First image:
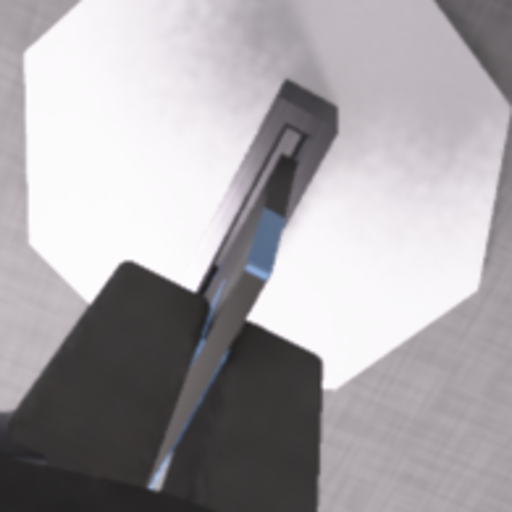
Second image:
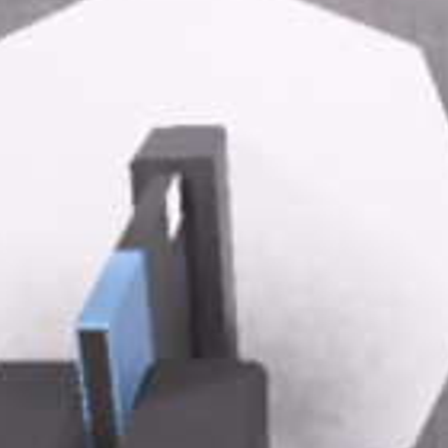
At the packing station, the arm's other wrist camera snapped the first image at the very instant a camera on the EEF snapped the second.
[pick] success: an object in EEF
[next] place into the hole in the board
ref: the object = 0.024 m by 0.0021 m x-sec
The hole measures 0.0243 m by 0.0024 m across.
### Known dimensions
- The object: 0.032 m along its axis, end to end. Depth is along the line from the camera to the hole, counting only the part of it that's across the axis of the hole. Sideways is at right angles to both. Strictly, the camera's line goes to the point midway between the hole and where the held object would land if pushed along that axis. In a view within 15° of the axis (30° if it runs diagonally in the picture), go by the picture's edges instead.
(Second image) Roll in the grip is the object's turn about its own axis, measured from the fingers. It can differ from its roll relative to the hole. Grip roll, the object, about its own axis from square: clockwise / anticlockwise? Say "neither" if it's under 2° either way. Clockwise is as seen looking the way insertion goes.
neither
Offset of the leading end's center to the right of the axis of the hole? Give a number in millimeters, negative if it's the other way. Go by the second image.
-1.0
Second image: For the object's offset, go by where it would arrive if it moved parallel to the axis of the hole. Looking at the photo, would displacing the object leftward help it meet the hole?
No
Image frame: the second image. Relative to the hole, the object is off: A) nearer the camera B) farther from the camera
A
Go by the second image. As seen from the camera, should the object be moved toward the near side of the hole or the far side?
far
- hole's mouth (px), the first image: [248, 224]
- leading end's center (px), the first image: [241, 245]
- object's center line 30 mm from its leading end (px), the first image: [191, 383]
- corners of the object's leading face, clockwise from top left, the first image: [281, 151], [298, 160], [205, 331], [189, 323]
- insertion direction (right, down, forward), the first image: [0.00, -0.33, 0.95]
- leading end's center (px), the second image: [175, 296]
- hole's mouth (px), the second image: [183, 307]
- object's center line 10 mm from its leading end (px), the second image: [161, 343]
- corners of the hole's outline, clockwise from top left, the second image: [160, 187], [186, 187], [204, 416], [180, 417]
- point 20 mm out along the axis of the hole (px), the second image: [153, 413]
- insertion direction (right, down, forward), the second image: [-0.01, -0.36, 0.93]
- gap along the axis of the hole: 1.8 mm
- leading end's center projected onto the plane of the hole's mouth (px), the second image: [177, 289]
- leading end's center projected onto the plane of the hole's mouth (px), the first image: [243, 239]
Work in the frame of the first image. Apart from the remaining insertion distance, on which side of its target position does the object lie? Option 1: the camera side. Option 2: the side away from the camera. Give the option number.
2
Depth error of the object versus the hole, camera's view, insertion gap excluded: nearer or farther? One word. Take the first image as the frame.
farther
